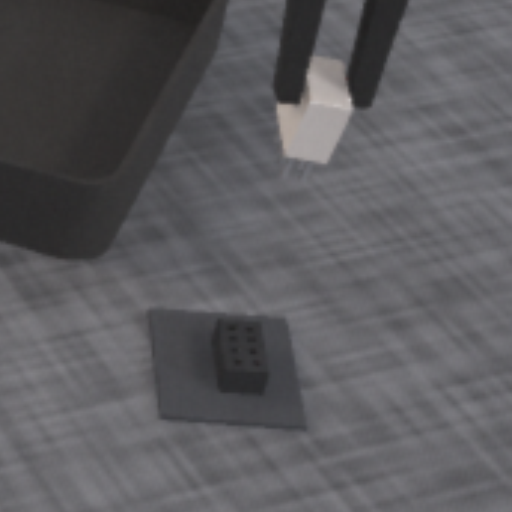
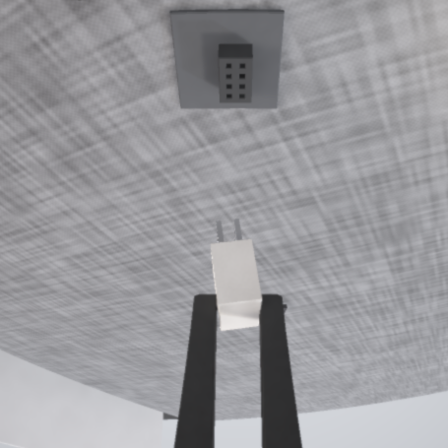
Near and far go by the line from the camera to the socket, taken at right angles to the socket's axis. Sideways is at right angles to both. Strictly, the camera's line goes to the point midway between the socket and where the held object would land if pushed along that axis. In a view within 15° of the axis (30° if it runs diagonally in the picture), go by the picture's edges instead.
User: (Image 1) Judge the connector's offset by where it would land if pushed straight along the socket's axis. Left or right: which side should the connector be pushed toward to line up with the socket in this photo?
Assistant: right
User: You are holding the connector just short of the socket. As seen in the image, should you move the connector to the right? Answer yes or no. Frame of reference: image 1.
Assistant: Yes
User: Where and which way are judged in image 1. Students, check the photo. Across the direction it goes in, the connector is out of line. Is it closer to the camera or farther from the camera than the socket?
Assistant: Closer
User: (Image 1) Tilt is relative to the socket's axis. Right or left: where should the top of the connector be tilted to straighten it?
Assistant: left
